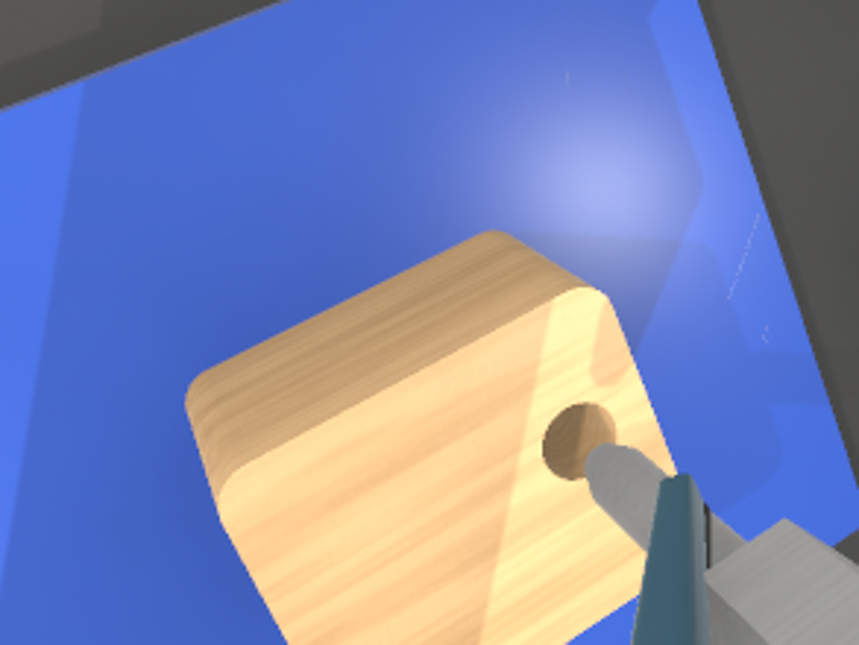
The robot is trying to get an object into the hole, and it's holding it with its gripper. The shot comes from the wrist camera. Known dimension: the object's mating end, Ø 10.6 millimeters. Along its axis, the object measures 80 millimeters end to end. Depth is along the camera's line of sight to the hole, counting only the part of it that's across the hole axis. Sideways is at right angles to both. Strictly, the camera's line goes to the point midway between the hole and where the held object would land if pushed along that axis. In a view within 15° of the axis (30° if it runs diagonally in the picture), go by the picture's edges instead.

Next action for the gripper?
It's lined up and straight, so push it straight in.
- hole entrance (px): (580, 441)
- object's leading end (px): (603, 463)
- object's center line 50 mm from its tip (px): (762, 610)
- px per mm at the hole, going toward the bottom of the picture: 6.0
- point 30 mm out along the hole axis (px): (657, 513)
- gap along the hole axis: 10.1 mm
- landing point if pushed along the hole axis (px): (580, 441)
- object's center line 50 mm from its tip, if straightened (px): (762, 610)
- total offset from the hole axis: 0.0 mm
